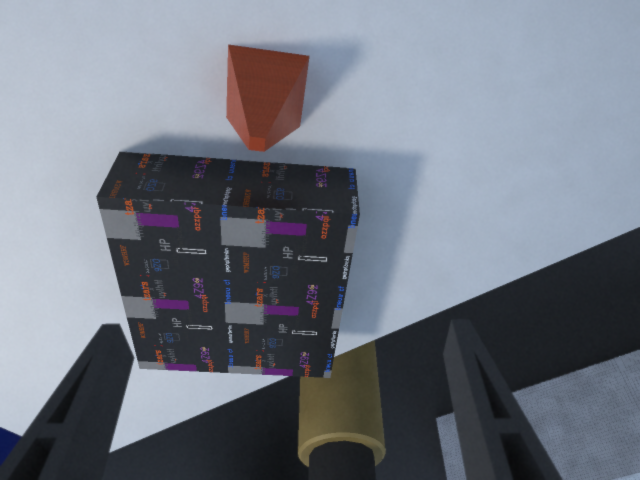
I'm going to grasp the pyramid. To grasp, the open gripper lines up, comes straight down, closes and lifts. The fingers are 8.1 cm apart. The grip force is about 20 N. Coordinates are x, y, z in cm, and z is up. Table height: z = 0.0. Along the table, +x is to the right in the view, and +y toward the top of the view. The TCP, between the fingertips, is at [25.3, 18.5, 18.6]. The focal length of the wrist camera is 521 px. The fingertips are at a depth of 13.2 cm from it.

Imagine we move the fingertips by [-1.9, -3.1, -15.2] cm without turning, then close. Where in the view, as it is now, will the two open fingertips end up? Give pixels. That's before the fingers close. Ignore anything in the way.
[185, 135] and [344, 132]

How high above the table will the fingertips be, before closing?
3.4 cm

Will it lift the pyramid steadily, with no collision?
Yes

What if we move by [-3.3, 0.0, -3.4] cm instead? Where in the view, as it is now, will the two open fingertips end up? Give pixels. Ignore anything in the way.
[47, 249] and [315, 246]

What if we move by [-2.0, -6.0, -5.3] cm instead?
[149, 325] and [349, 323]

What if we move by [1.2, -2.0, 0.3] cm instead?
[187, 393] and [482, 390]

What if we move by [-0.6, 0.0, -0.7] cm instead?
[111, 319] and [418, 315]

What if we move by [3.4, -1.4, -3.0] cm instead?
[271, 288] and [530, 285]

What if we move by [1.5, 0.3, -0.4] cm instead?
[185, 319] and [503, 316]

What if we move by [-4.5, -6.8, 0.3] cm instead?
[40, 472] and [281, 469]

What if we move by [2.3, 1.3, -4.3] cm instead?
[232, 196] and [505, 192]
